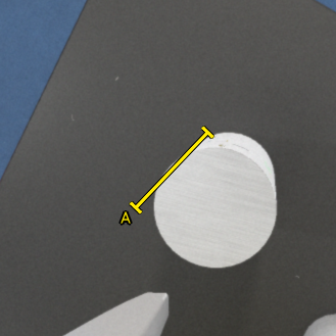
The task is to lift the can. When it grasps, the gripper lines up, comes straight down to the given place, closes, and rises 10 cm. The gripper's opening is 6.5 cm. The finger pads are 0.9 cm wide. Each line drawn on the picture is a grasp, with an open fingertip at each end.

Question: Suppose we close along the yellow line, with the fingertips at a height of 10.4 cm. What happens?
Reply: It slips out as the fingers close.
